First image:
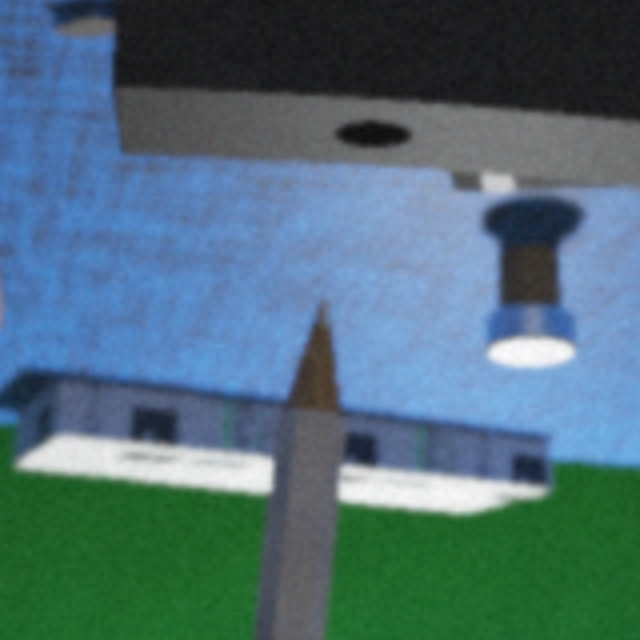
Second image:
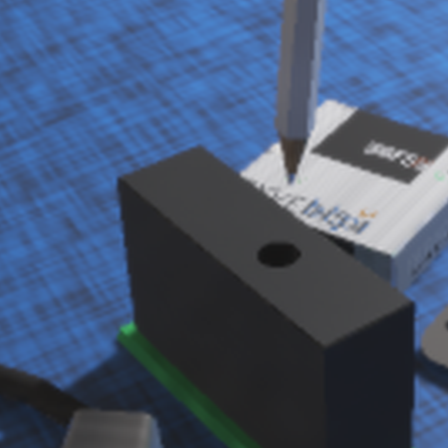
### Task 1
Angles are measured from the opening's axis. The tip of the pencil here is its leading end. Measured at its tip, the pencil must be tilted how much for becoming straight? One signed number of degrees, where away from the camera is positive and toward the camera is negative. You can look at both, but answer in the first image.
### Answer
+3°

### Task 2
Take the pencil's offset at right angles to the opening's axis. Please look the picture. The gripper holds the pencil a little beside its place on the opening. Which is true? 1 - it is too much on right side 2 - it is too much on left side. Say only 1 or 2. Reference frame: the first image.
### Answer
2

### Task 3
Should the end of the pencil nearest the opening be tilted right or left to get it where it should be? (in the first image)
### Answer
left

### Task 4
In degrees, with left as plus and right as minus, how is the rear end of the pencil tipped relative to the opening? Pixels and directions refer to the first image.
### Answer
+5°

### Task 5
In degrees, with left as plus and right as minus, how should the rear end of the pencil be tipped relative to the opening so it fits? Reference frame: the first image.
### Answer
-5°
